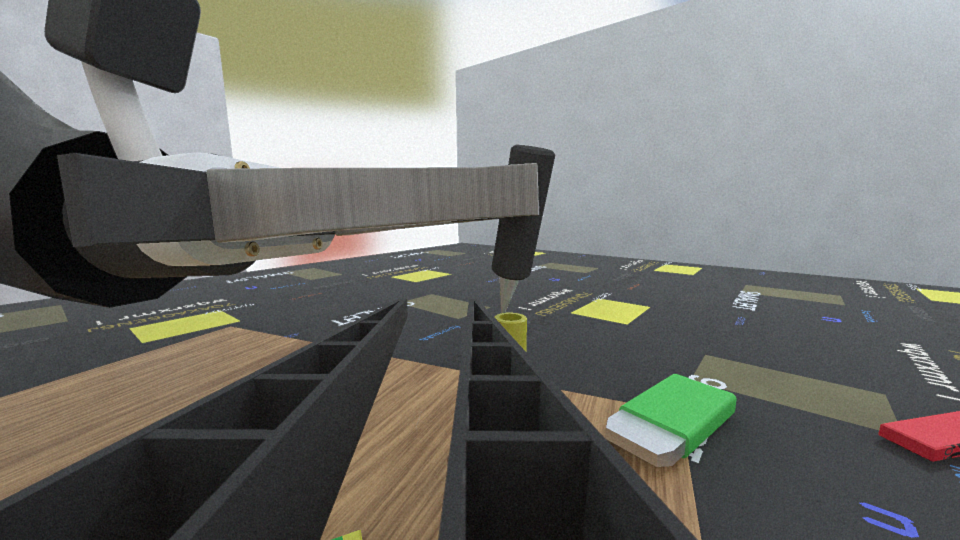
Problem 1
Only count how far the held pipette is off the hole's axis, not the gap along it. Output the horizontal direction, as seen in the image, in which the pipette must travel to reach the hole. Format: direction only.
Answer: right

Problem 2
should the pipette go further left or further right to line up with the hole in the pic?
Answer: further right

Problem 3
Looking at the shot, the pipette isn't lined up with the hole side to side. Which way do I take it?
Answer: Right

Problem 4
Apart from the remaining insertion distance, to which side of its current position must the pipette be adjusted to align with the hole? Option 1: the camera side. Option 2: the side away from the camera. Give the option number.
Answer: 1

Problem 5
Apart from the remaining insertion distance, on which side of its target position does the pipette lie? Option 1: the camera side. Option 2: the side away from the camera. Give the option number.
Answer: 2

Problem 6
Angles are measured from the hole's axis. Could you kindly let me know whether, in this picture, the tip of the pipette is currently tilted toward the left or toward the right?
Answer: The tip is tilted toward the left.

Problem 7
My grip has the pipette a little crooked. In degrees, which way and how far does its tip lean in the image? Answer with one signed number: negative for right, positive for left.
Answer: 9.1°

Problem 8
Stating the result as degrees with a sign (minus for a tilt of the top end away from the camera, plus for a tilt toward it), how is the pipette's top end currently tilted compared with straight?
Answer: +12.4°
